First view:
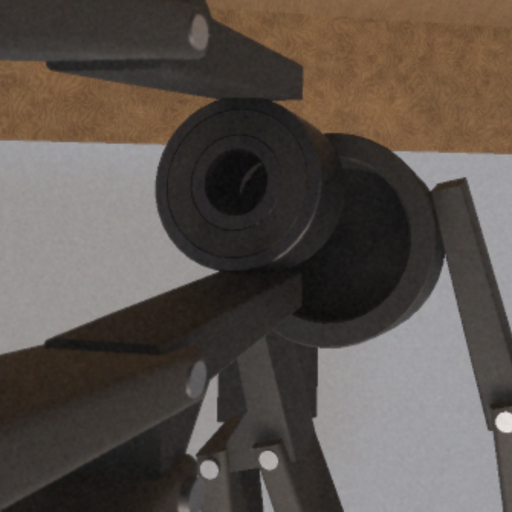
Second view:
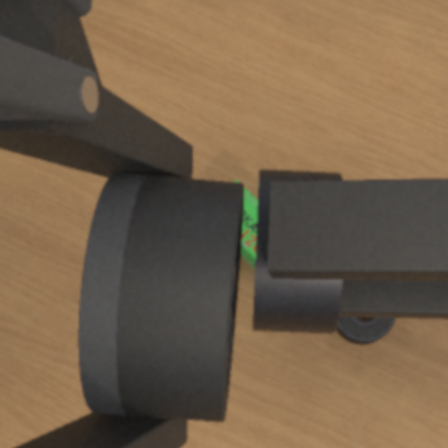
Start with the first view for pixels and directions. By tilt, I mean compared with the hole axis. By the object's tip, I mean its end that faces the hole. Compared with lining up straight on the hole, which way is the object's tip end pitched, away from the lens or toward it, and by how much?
Toward the lens, 2°
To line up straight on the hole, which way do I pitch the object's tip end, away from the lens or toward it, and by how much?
Away from the lens, 2°
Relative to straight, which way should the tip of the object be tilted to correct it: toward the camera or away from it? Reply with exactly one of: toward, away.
away
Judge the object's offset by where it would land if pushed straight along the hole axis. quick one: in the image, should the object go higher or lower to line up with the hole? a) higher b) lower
b
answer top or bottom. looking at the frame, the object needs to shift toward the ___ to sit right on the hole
bottom
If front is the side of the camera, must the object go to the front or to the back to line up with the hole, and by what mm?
To the front, 15 mm.
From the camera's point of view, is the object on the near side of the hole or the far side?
The far side.
